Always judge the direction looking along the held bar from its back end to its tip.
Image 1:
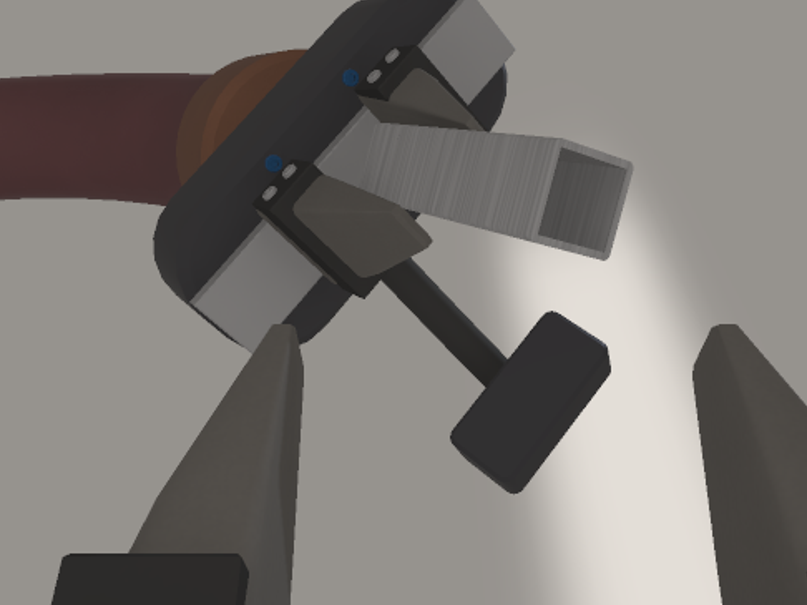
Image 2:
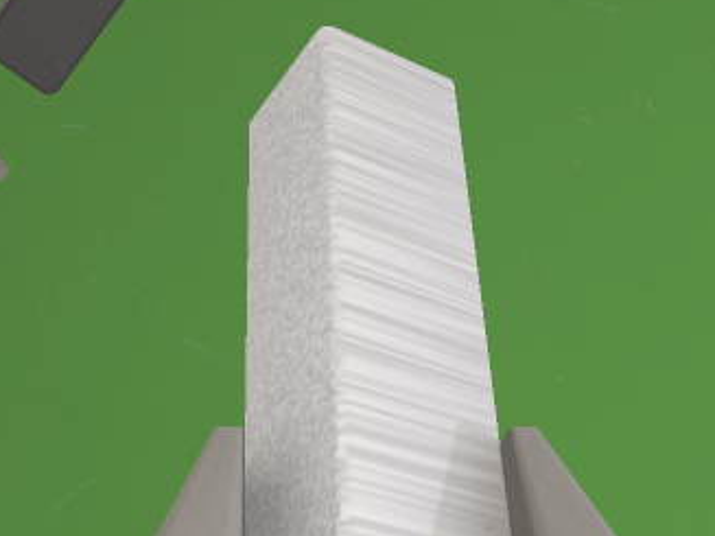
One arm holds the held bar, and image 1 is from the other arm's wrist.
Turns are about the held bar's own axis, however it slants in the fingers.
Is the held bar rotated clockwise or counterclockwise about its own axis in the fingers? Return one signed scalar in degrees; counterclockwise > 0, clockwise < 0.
-29

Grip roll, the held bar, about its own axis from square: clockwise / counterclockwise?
clockwise

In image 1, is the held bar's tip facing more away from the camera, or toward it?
toward
